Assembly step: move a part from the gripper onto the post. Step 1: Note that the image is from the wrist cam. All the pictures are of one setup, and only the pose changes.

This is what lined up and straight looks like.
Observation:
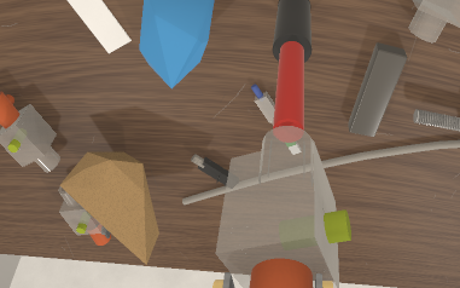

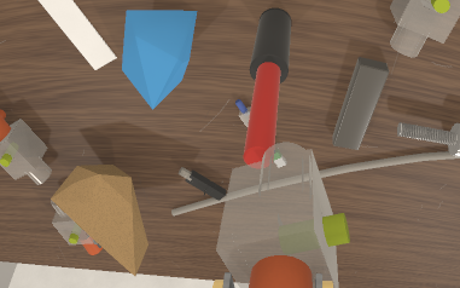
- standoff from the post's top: 0.002 m

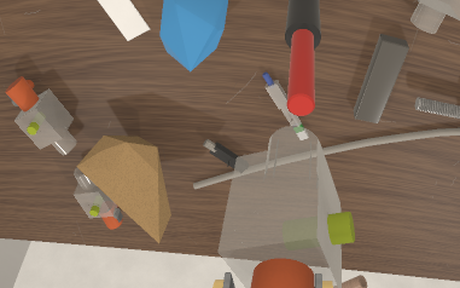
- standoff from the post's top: 0.028 m

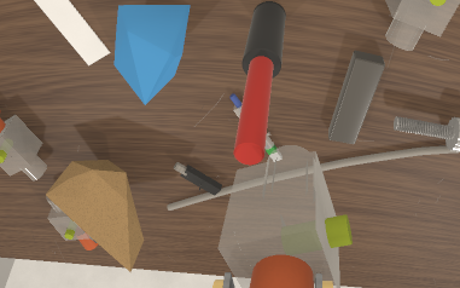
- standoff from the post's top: 0.002 m
